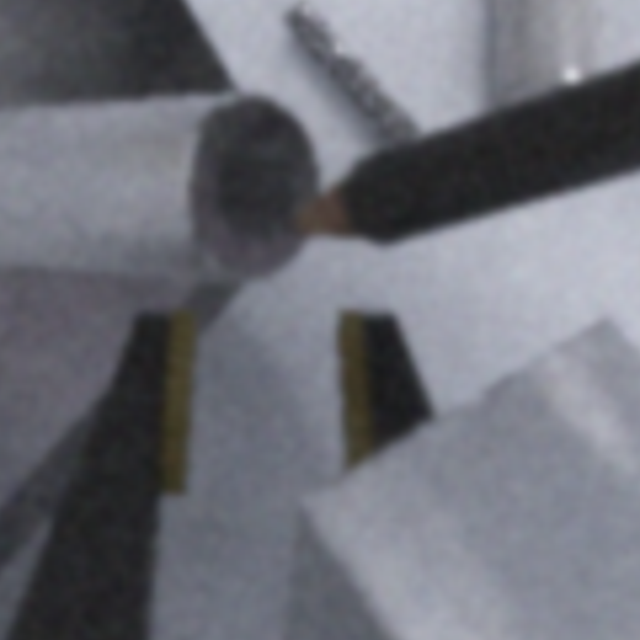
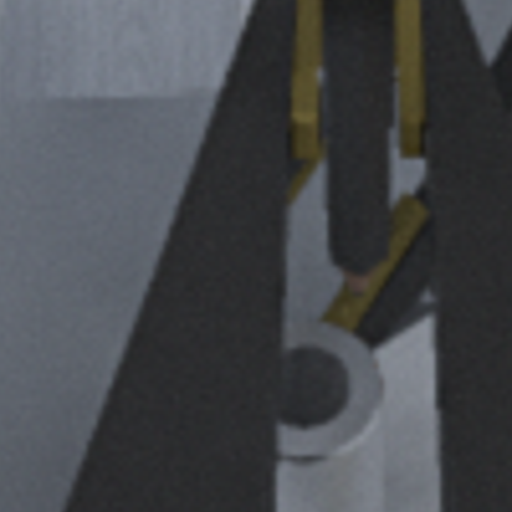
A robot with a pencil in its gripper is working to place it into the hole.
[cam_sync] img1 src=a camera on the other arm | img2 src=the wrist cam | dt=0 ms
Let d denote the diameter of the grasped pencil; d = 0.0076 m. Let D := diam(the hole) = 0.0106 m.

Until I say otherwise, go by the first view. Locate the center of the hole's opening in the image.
[256, 186]
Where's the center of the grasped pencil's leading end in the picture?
[285, 229]
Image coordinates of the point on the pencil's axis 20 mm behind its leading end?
[450, 177]
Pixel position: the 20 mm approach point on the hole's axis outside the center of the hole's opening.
[409, 186]
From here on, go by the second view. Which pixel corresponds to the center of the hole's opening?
[305, 386]
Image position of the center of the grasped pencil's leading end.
[358, 294]
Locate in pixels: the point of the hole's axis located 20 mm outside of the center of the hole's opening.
[303, 257]
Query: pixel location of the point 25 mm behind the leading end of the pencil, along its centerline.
[358, 170]
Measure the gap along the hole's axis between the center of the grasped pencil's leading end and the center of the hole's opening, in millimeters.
10
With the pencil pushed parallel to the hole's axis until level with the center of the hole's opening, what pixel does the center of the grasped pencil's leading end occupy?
[358, 359]
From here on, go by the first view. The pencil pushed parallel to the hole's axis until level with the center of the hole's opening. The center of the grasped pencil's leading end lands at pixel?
[210, 227]
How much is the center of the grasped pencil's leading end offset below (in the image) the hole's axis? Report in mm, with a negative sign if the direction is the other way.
+4
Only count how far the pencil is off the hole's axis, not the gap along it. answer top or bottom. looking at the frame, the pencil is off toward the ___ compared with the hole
bottom
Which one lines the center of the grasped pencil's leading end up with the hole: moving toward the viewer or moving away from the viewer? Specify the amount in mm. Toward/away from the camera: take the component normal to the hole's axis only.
6 mm away
